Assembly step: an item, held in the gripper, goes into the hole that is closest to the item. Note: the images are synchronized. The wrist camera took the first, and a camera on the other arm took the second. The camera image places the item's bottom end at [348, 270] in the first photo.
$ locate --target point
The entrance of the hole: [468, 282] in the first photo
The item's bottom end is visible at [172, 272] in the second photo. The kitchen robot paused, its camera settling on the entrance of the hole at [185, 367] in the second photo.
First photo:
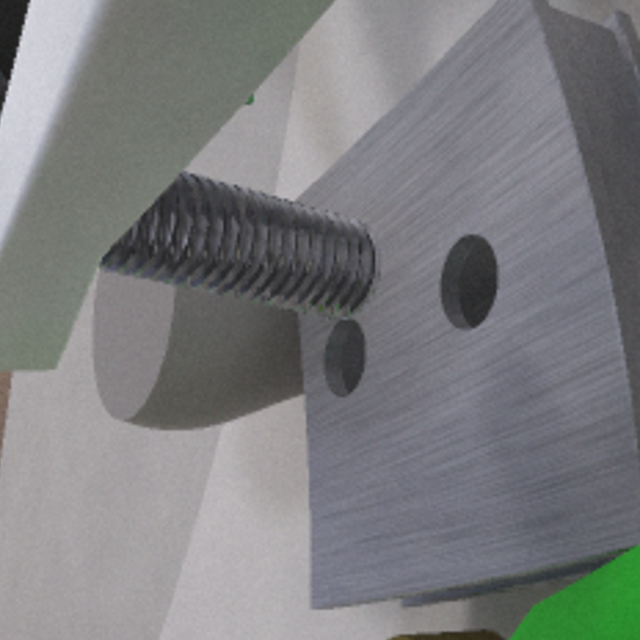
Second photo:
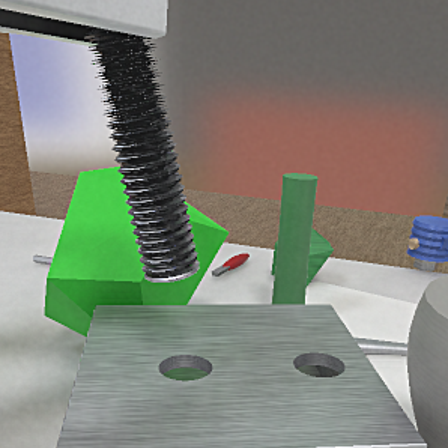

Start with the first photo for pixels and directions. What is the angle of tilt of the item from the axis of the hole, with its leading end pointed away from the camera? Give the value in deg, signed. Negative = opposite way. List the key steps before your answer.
If it were straight, the item would be seen about 57° from end-on
It's seen about 48° from end-on
Its tail end leans 57 - 48 = 9° closer to the camera, so its leading end points farther from the camera
So: +9
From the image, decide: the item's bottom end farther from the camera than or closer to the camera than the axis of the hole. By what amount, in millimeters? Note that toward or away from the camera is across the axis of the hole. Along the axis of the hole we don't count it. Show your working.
The first photo: leading end at [348, 270], hole at [468, 282]
The second photo: leading end at [172, 272], hole at [185, 367]
Let g be the gap along the axis, d the offset away from the first photo's camera, and s the offset downward in the first photo
s ≈ 1.0 mm
In the first photo it looks 19.1 mm out along the axis: 0.77 g + 0.64 d = 19.1
In the second photo it looks 26.2 mm out along the axis: 0.88 g - 0.2 d + 0.44 s = 26.2
Solving: g = 28.3 mm, d = -4.2 mm
So: closer, 4.2 mm
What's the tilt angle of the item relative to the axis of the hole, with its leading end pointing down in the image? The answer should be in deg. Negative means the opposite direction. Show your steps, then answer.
Leading end at [348, 270]
30 mm back along its center line: [194, 232]
If it were straight, that would be at [175, 246]
The difference has a component of 16.8 px up in the image
At about 7.14 px/mm, that's 16.8 / 7.14 = 2.4 mm
Its tail end leans asin(2.4 / 30) = 5° that way, so its leading end points down in the image
So: +5
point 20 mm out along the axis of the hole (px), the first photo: [377, 268]
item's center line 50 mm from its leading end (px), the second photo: [126, 64]
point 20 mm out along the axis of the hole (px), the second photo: [185, 305]
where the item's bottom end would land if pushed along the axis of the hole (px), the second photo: [174, 363]
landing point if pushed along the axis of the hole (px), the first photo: [482, 290]
